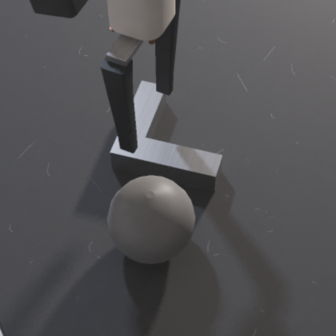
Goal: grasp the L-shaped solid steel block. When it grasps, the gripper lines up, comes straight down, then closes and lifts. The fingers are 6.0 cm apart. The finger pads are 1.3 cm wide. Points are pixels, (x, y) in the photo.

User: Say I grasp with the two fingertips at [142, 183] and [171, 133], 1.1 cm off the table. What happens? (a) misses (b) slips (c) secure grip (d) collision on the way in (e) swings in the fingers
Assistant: c
